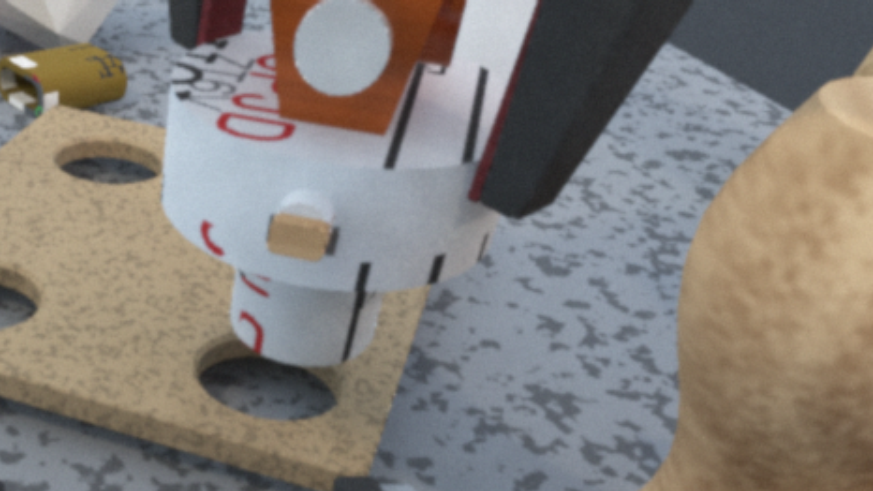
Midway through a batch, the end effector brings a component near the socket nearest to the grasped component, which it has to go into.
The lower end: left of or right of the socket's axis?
right

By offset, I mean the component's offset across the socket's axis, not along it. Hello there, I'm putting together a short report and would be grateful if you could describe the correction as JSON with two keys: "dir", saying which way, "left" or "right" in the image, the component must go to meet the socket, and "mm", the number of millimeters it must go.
{"dir": "left", "mm": 3.6}

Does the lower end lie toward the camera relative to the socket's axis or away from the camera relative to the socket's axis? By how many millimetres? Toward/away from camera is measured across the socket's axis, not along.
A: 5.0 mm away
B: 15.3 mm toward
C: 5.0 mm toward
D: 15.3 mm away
C

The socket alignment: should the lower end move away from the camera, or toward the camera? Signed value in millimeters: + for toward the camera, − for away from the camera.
-5.0

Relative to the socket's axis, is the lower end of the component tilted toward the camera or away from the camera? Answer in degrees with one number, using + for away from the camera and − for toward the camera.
1.7

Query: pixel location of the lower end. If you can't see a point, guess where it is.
[300, 326]

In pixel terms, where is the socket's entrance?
[270, 373]

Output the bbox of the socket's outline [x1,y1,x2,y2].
[197, 333, 343, 417]

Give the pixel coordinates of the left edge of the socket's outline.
[198, 359]

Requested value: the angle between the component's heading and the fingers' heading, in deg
3.1

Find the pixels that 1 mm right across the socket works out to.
5.4

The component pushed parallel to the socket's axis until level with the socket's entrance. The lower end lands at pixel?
[286, 391]

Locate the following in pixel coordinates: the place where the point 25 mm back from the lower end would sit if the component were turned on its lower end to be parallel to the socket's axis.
[329, 194]
